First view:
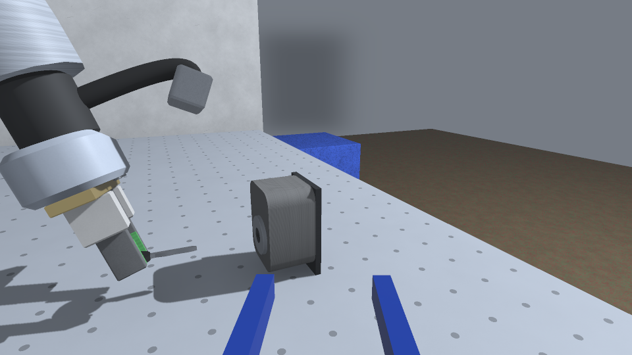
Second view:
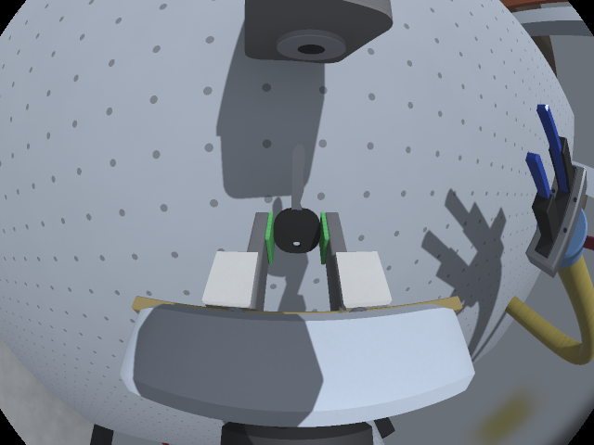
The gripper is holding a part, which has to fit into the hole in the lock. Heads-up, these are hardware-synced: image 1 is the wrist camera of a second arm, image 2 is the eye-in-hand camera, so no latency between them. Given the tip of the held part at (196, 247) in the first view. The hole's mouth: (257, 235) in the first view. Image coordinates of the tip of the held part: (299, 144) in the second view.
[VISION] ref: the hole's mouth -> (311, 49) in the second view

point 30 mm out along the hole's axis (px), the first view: (217, 243)
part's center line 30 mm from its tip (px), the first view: (151, 256)
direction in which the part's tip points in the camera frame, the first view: [0.91, -0.11, 0.39]
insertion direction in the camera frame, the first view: [0.90, -0.12, 0.41]
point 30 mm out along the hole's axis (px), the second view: (310, 111)
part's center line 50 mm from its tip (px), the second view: (296, 245)
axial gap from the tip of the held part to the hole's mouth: 44.7 mm
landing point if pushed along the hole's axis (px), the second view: (300, 50)
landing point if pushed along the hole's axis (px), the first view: (256, 236)
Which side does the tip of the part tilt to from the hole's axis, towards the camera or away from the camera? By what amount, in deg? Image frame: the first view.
towards, 1°
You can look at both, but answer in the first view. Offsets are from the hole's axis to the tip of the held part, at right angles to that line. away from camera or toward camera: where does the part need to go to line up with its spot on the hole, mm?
toward camera, 5.0 mm
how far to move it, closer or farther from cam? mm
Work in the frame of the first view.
closer, 5.0 mm
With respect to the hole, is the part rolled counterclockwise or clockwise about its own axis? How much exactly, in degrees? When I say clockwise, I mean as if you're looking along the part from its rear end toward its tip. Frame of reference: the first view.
Hard to tell from this view: somewhere between 14° clockwise and 16° counterclockwise. I'd look again from closer, or from another side.
